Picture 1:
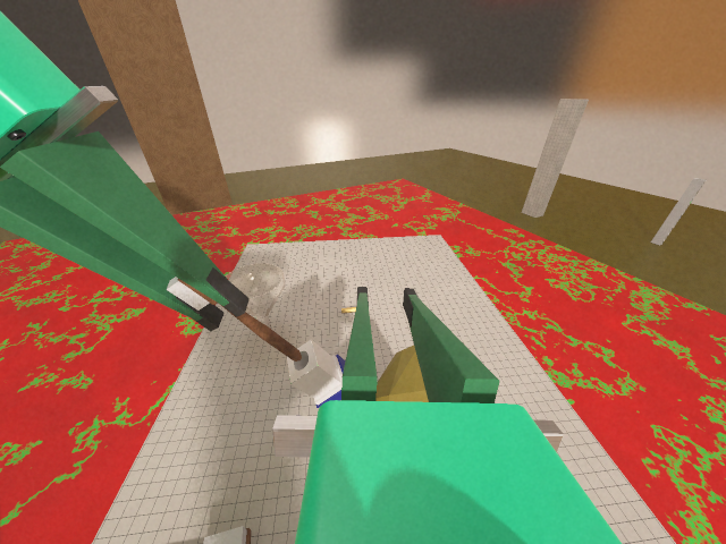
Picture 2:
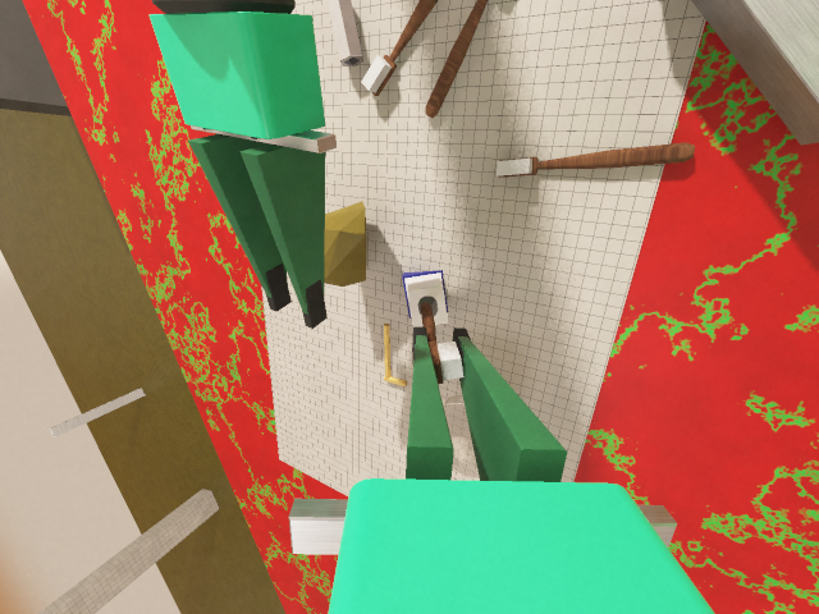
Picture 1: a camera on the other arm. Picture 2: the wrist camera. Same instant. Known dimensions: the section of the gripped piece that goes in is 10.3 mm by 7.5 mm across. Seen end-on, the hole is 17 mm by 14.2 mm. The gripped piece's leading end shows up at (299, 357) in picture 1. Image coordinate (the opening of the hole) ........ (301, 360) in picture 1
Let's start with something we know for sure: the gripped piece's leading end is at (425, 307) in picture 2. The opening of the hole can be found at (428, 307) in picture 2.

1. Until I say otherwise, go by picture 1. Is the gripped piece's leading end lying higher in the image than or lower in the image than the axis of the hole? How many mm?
Higher, 0.9 mm

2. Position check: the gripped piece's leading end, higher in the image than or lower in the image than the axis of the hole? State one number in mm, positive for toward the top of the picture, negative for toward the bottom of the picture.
+0.9

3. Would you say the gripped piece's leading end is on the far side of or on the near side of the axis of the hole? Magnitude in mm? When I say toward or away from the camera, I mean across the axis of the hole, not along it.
Near side, 1.8 mm

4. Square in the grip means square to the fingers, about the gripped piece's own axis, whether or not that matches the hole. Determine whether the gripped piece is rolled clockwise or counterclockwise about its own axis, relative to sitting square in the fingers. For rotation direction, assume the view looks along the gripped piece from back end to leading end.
Counterclockwise

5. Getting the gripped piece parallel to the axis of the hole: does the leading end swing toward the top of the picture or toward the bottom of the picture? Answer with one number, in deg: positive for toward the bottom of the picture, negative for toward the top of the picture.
0

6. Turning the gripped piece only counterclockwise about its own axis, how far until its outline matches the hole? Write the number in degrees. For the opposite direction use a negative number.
0
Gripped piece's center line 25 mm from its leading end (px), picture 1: (279, 342)
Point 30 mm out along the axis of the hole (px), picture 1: (277, 343)
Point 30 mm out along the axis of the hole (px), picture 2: (430, 318)
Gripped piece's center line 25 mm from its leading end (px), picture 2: (427, 317)
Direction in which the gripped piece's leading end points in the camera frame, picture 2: [0.00, -0.26, 0.97]
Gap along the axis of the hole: 5.2 mm
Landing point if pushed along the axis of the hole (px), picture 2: (425, 305)
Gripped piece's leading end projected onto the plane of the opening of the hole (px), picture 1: (303, 360)
